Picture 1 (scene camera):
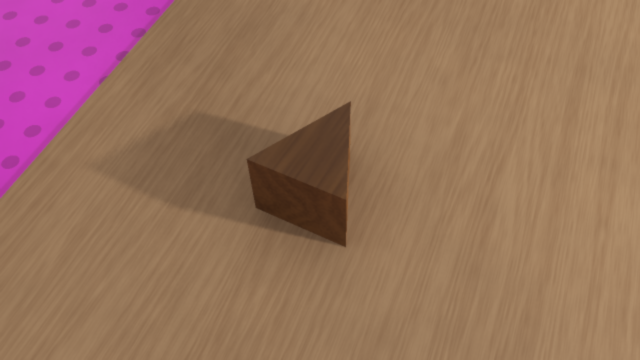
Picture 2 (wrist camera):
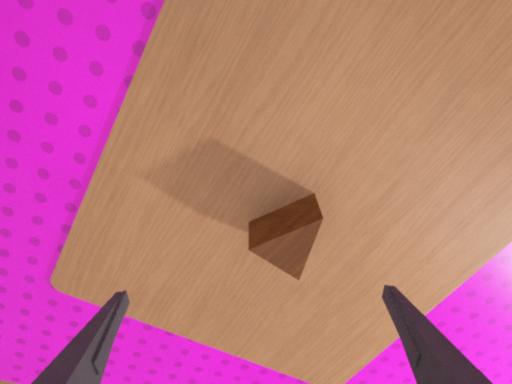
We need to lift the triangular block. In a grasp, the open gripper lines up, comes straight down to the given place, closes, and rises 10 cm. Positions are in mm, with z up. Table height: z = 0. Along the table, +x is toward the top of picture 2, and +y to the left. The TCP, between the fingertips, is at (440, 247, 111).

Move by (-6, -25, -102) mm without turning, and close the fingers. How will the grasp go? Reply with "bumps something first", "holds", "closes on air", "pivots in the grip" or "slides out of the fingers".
closes on air
